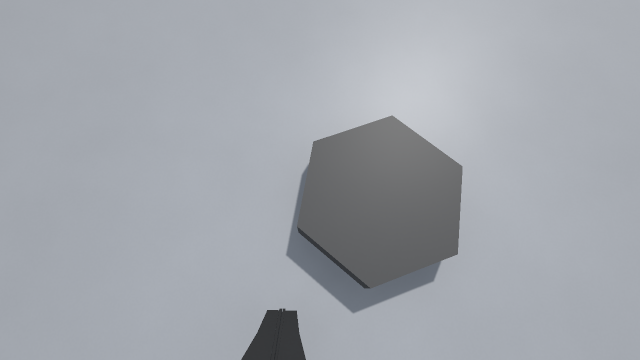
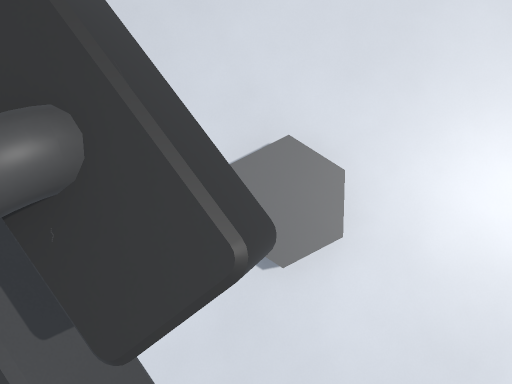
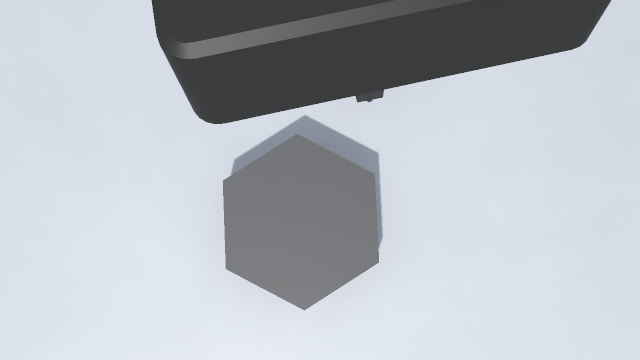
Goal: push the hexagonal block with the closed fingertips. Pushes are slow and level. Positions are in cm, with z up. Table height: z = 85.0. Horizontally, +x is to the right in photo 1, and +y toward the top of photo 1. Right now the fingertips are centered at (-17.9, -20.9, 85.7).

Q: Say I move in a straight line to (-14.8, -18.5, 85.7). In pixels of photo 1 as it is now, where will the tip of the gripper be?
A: (372, 255)

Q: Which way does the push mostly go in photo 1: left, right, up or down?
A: right

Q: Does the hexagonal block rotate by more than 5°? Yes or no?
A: Yes
